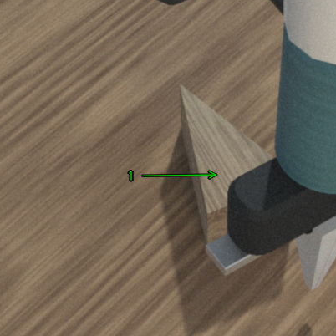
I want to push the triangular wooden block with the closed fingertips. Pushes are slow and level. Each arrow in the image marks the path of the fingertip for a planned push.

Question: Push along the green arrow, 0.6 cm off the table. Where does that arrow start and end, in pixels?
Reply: From [142, 175] to [215, 174]

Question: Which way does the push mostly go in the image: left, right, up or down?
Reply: right

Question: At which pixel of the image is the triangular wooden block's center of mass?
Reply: [227, 176]

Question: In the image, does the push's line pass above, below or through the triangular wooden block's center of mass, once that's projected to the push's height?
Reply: Above it

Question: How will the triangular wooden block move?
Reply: It slides, and turns clockwise by about 20° (seen from above).
